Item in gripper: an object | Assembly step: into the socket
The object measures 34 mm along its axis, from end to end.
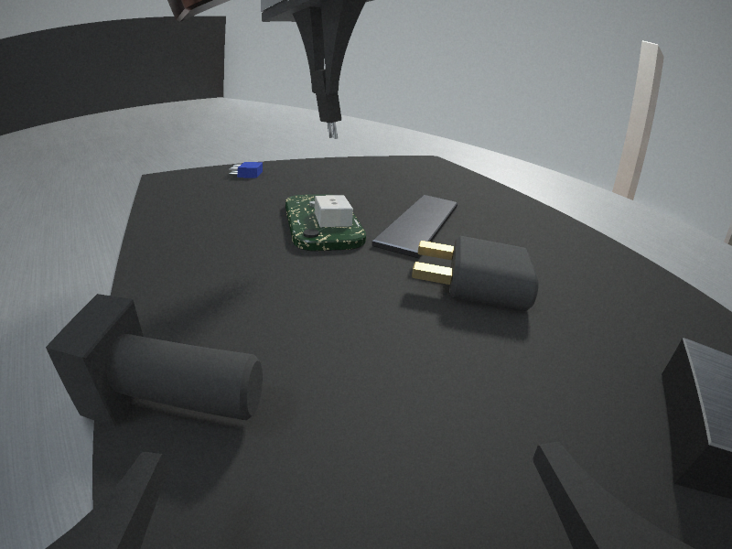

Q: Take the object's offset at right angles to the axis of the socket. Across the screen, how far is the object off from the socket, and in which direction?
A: 1.5 mm to the left
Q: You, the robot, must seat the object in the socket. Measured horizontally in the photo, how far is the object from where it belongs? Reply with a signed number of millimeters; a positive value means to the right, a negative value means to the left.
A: -1.5 mm
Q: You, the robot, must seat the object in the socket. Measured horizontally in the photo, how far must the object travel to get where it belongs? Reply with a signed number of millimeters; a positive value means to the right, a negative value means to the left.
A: +1.5 mm
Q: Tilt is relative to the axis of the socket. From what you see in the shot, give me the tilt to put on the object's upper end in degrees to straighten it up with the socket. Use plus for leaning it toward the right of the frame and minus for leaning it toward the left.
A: 12°
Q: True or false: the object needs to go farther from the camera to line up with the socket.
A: True
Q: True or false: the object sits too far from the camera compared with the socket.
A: False
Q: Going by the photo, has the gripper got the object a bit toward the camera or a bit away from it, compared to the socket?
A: A bit toward the camera, 2.9 mm.
